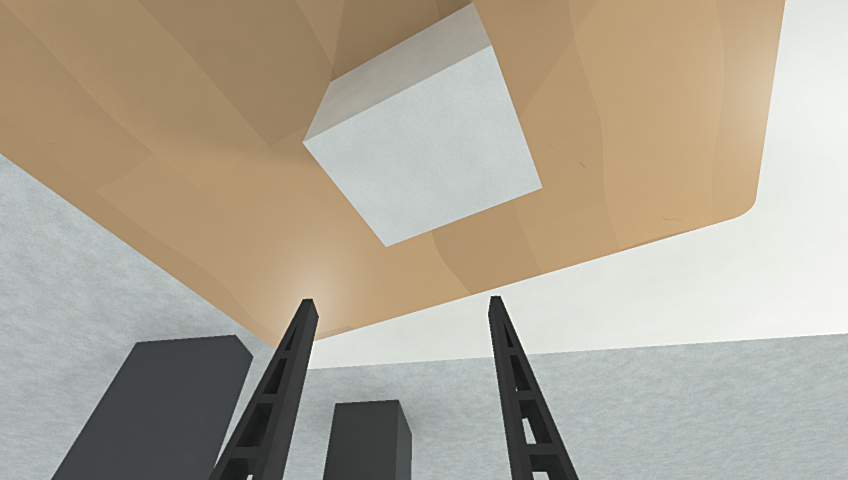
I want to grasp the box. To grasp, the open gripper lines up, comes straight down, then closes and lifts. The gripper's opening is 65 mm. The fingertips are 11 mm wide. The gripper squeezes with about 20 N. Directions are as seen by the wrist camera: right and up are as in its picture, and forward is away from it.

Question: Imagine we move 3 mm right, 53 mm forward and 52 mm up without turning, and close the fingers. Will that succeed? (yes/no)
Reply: no

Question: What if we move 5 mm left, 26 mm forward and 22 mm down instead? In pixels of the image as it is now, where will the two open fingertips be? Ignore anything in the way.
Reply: [322, 347] and [468, 345]

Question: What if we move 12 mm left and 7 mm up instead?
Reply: [283, 288] and [457, 285]

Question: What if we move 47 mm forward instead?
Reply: [342, 291] and [473, 289]

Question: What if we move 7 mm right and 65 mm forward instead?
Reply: [362, 286] and [481, 284]

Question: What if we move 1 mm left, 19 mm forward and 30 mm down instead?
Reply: [325, 370] and [479, 368]

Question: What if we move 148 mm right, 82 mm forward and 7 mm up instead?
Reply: [605, 270] and [715, 269]

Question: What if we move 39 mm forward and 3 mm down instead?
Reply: [339, 299] and [475, 297]

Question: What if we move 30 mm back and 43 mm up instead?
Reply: [287, 179] and [506, 175]
